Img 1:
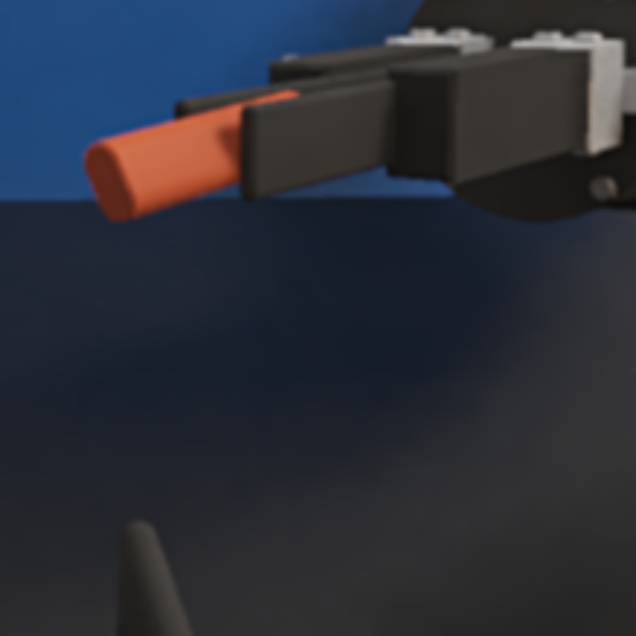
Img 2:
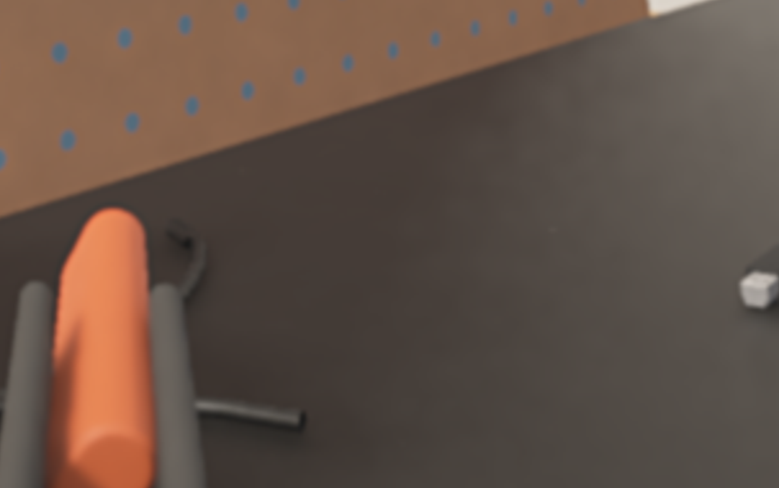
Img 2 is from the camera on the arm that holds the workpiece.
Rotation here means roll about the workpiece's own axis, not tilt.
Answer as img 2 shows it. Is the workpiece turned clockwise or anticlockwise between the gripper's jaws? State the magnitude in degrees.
27° clockwise
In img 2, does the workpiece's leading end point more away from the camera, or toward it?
Away
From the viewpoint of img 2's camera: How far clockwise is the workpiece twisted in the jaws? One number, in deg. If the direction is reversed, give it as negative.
27
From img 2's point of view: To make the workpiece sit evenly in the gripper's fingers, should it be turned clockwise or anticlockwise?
Anticlockwise
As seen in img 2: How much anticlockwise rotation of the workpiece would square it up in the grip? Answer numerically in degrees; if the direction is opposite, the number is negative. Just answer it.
27
